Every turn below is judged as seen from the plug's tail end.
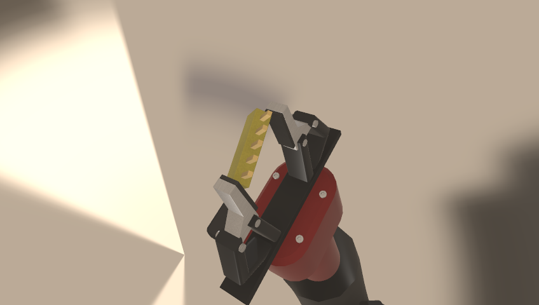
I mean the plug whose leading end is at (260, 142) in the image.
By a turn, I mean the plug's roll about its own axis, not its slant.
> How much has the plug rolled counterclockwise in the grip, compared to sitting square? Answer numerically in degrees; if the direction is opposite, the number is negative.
-15
